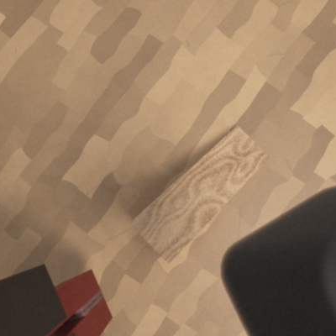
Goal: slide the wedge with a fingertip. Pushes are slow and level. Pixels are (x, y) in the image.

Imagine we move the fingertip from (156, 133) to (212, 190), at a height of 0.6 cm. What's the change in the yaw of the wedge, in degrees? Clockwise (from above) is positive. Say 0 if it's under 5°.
43
